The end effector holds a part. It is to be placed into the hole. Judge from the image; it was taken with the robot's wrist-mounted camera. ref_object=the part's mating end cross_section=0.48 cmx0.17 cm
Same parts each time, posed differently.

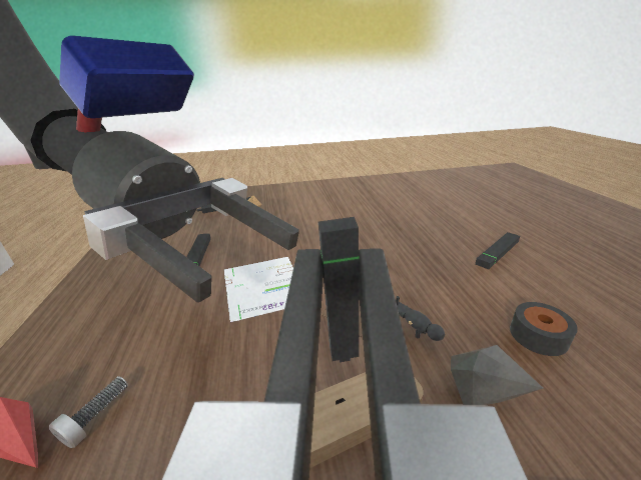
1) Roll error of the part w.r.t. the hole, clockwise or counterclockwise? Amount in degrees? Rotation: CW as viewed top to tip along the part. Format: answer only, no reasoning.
clockwise, 16°

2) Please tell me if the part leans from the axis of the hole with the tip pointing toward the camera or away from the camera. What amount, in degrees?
away, 7°

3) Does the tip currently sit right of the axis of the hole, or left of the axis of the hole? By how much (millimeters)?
right, 2.2 mm

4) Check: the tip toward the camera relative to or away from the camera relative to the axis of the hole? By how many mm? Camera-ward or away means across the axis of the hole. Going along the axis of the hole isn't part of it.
away, 1.1 mm
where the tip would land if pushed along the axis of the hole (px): (344, 399)

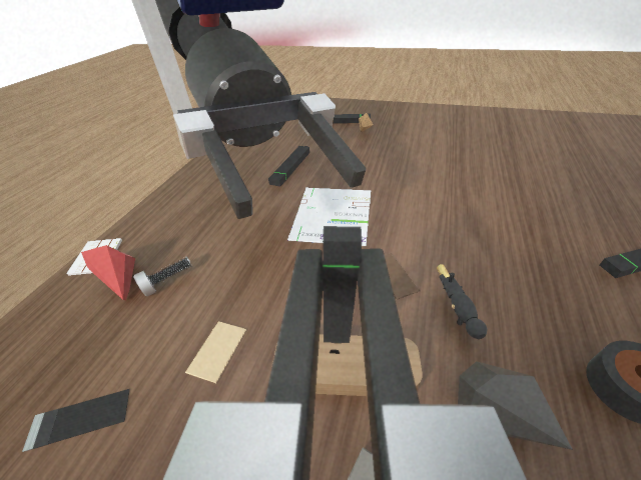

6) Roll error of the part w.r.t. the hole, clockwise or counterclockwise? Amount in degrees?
counterclockwise, 2°

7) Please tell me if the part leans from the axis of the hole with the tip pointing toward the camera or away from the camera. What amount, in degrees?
away, 4°

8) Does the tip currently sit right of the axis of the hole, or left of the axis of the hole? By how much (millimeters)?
right, 1.0 mm

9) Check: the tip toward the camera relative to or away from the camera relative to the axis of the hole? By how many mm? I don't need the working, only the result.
toward, 0.3 mm
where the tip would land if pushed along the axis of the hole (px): (336, 352)
